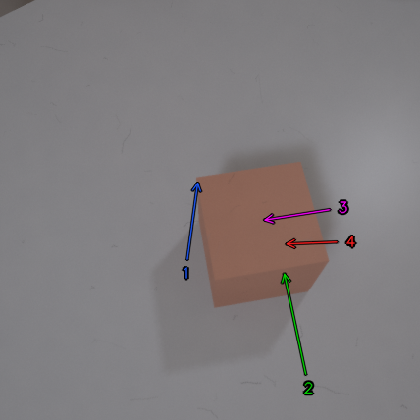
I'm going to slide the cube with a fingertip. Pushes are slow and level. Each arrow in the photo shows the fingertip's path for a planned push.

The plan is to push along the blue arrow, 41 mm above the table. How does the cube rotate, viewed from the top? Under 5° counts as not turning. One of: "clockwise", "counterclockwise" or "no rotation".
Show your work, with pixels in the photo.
The push goes from (187, 259) to (197, 183).
In the photo, it goes mostly up.
The center of mass is at (255, 237). Projected to the push's height, it's at (258, 225).
The push's line passes left of the center of mass.
Pushing up, left of the center of mass, turns it clockwise.
Answer: clockwise
